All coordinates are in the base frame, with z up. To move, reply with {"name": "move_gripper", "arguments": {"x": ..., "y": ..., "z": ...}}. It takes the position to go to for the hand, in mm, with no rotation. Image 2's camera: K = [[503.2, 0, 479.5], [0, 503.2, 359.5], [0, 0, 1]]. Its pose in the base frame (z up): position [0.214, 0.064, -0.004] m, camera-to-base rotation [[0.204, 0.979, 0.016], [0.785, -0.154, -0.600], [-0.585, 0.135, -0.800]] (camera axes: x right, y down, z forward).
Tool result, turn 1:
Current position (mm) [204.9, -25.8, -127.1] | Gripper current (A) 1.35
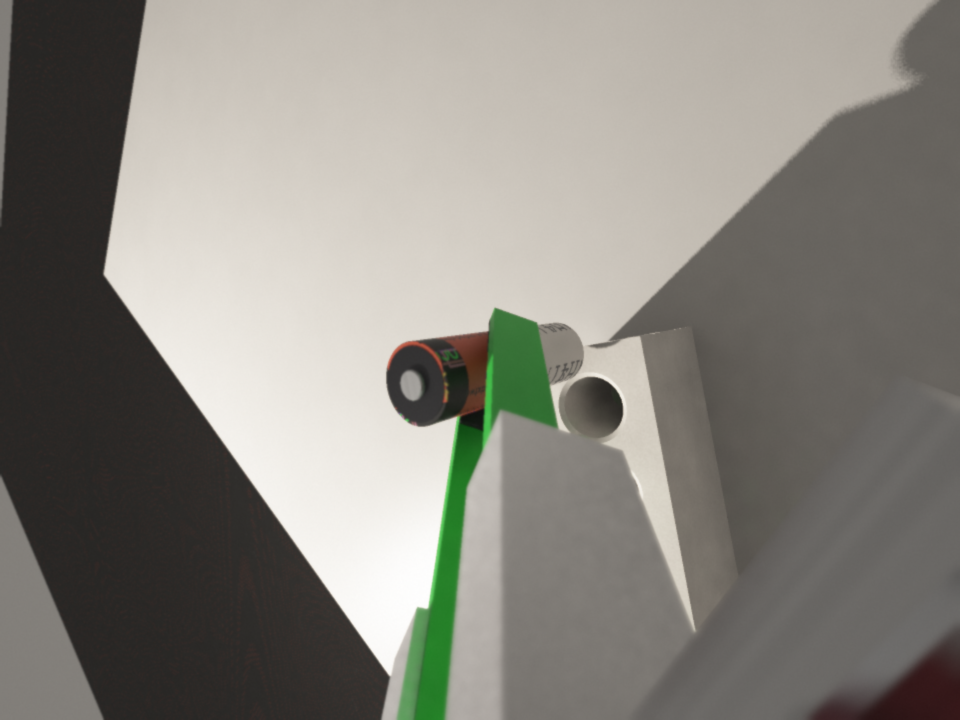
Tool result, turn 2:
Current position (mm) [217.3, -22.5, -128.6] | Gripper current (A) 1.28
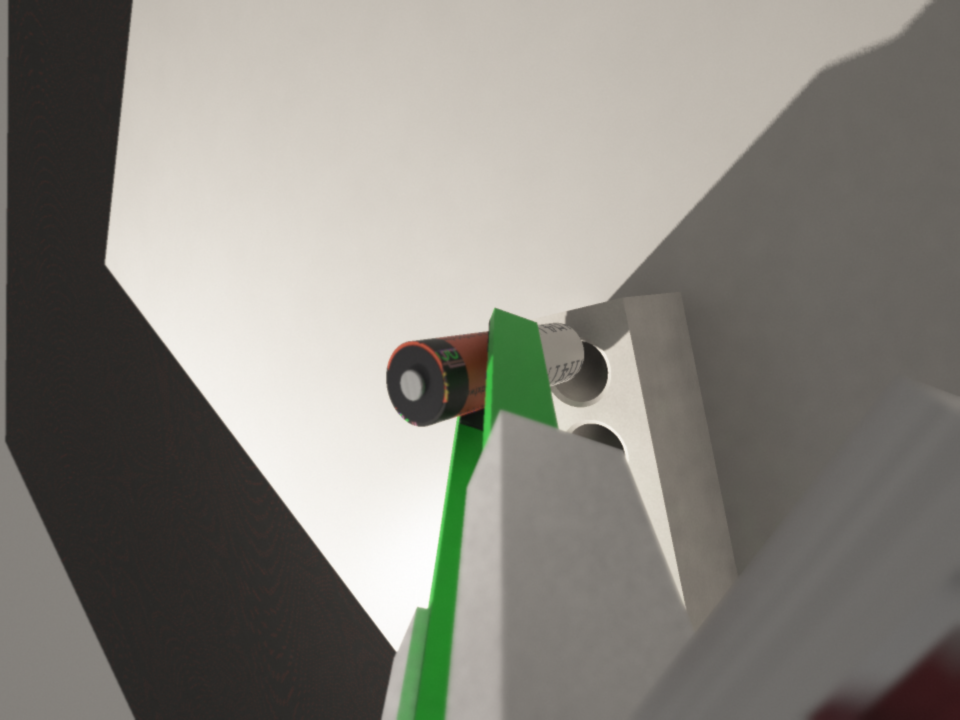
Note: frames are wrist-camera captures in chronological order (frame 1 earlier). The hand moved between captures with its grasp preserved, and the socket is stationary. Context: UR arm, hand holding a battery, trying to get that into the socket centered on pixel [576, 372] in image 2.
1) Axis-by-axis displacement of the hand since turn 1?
[12.4, 3.3, -1.5]
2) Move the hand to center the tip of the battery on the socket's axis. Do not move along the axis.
{"name": "move_gripper", "arguments": {"x": 225.8, "y": -20.5, "z": -128.6}}
